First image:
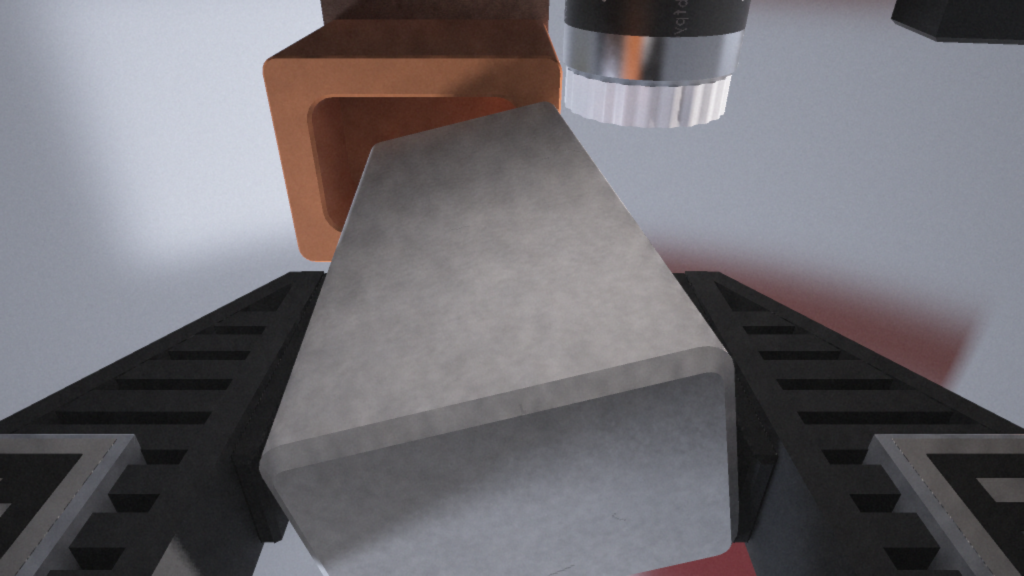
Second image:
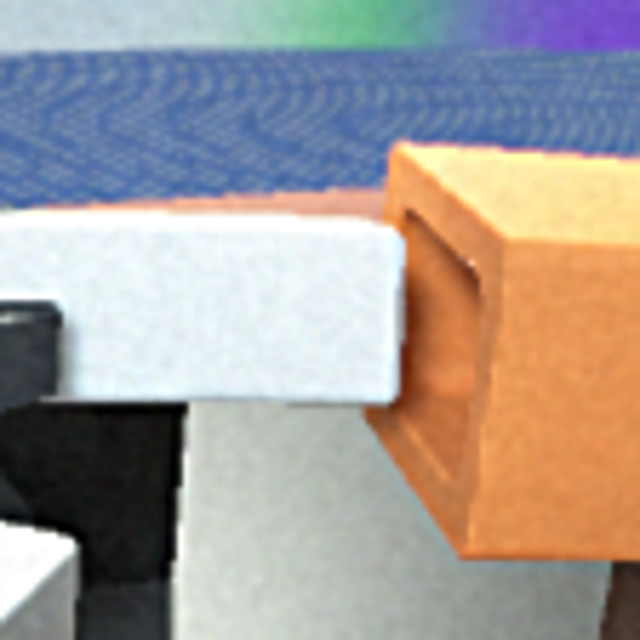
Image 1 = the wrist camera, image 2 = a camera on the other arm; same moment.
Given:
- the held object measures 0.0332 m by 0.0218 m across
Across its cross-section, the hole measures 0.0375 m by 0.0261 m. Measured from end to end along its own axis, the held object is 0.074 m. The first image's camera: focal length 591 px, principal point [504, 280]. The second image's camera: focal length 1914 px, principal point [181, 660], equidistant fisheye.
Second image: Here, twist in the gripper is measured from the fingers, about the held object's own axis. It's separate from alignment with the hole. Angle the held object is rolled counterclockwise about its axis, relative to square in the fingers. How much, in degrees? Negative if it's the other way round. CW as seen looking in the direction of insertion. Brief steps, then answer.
Across its leading end, its midline runs from [377, 382] to [382, 234]
Square in the fingers, that would run from [374, 378] to [385, 237]
So it's rolled about 13° counterclockwise
Final answer: 13
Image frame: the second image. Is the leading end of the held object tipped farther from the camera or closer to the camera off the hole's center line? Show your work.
If it were straight, the held object would be seen about 74° from end-on
It's seen about 80° from end-on
Its back end leans 80 - 74 = 6° farther from the camera, so its leading end points closer to the camera
Final answer: closer
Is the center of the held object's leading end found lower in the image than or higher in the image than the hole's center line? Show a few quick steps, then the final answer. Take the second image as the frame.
Leading end at [380, 308], hole at [426, 339]
Gap along the axis ≈ 3.3 mm
Pushed straight in, it lands at [404, 309]
Its miss has a component of 28.7 px up in the image
Scale that way ≈ 7.74 px/mm
Offset = 28.7 / 7.74 = 3.7 mm
Final answer: higher
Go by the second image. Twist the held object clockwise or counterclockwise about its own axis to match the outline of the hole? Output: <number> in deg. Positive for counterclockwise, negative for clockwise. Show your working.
Across its leading end, its midline runs from [377, 382] to [382, 234]
Matched to the hole, that would run from [374, 378] to [385, 237]
So it's rolled about 13° counterclockwise
Final answer: -13
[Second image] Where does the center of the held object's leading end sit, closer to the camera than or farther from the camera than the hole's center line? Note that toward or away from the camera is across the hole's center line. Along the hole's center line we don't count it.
farther
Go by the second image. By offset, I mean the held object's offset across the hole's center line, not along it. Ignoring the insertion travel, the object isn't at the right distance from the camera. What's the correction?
Bring it closer to the camera.
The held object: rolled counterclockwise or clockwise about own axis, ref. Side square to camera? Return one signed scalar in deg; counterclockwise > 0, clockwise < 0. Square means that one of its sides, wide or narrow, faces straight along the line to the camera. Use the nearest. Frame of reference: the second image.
-4
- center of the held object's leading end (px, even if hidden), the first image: [475, 178]
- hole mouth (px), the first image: [419, 169]
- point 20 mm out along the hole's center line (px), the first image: [404, 215]
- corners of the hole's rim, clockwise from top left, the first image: [306, 98], [521, 98], [519, 232], [329, 232]
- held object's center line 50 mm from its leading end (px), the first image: [497, 335]
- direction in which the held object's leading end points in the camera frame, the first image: [-0.09, -0.49, 0.87]
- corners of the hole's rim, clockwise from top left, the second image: [398, 202], [483, 283], [455, 491], [377, 385]
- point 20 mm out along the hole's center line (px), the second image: [270, 334]
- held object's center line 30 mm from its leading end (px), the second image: [148, 303]
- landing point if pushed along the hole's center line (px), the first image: [476, 172]
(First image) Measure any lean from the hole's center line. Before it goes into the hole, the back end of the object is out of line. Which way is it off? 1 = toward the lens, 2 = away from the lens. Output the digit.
1
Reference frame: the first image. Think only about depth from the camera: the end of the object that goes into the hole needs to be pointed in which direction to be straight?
Toward the camera
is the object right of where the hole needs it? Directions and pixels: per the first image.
yes
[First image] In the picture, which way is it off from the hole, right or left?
right
